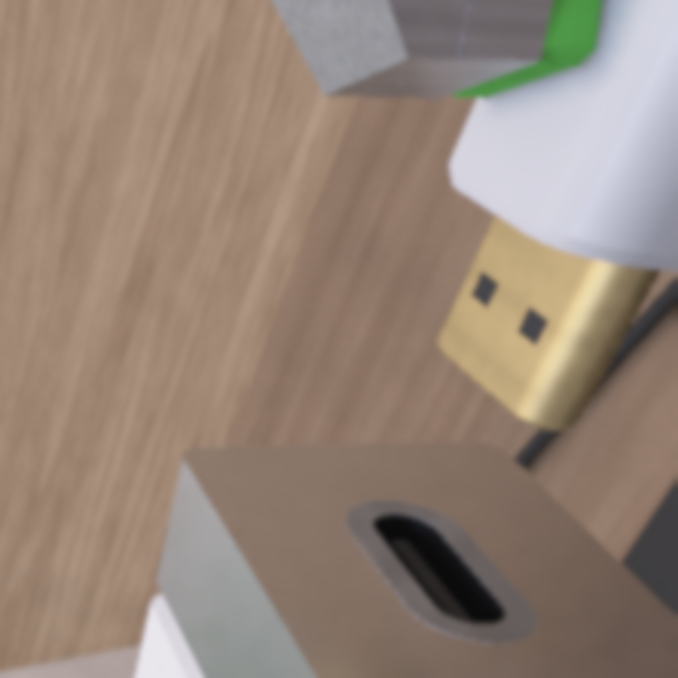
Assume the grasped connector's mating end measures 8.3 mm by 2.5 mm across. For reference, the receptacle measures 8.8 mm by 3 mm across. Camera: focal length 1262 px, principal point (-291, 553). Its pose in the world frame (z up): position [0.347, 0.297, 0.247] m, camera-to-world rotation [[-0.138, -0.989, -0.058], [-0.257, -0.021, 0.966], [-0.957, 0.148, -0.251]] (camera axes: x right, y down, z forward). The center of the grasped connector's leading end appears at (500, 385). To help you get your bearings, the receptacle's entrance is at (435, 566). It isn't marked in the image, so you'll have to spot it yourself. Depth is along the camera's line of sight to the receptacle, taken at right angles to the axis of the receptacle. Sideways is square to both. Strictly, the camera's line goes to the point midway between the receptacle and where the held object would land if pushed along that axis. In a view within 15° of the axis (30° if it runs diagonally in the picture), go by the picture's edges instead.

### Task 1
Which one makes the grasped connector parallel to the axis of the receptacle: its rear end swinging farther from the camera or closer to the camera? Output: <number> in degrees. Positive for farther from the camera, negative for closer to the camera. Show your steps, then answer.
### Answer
If it were straight, the grasped connector would be seen about 66° from end-on
It's seen about 71° from end-on
Its rear end leans 71 - 66 = 5° farther from the camera, so its tip points closer to the camera
Final answer: -5
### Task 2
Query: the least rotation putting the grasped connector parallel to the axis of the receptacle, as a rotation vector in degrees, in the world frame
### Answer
[-4, -6, 2]
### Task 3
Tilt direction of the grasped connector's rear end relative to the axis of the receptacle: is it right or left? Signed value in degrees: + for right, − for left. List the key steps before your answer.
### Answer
Tip at (500, 385)
10 mm back along its center line: (622, 142)
If it were straight, that would be at (590, 141)
The difference has a component of 31.3 px right
At about 31.77 px/mm, that's 31.3 / 31.77 = 1.0 mm
Its rear end leans asin(1.0 / 10) = 6° that way, so its tip points left
Final answer: +6
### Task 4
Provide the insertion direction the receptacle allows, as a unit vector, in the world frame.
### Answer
[-0.85, 0.52, -0.05]
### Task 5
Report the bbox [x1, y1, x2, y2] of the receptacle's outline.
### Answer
[373, 514, 505, 625]
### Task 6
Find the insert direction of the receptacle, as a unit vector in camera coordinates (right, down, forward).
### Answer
[0.03, 0.82, 0.57]
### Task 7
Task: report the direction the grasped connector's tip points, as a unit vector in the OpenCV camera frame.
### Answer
[-0.10, 0.83, 0.56]
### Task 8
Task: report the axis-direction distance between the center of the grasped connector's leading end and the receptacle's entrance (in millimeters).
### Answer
9.1 mm
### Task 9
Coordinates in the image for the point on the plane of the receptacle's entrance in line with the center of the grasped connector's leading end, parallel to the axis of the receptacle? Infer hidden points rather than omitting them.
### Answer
(434, 565)
